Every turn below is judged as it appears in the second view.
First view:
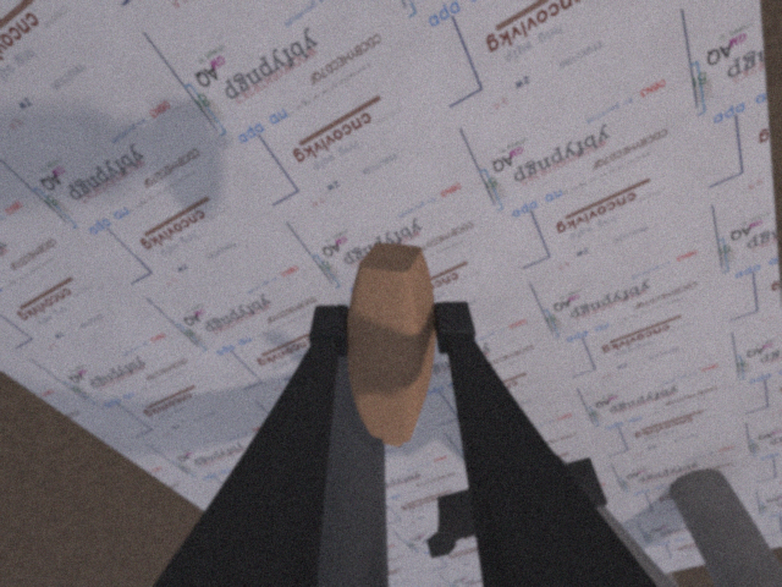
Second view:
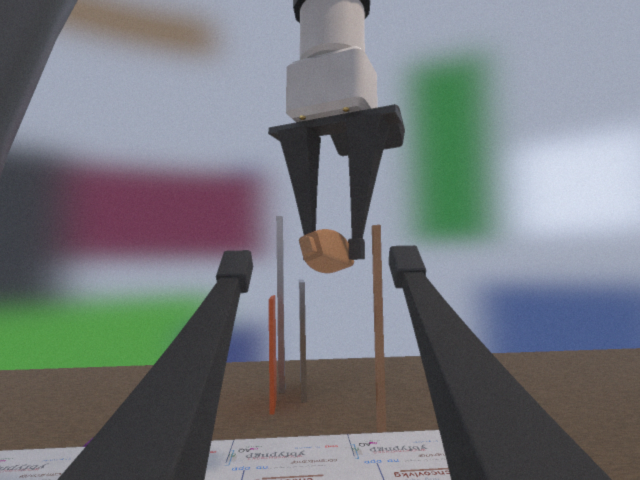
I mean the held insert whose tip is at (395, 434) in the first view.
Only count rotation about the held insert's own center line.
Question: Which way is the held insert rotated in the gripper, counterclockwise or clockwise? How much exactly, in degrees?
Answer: counterclockwise, 18°
